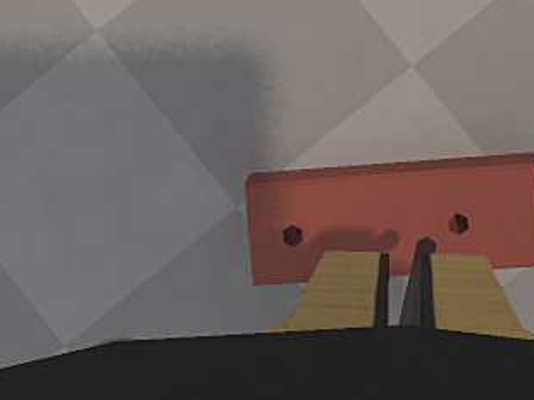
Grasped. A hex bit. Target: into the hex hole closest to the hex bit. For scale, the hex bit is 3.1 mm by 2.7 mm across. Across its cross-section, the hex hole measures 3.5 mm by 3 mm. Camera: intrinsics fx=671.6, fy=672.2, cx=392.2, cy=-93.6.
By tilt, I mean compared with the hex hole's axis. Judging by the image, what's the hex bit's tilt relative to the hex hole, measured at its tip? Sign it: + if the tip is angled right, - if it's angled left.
7°
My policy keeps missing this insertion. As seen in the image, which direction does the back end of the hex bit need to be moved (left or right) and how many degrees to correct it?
Right, 7 degrees
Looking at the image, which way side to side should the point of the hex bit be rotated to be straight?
Left
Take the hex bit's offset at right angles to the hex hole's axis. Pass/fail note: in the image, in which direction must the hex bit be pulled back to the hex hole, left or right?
Right
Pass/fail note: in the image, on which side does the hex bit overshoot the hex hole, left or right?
Left
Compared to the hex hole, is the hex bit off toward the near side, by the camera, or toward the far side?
Toward the near side, 3 mm.
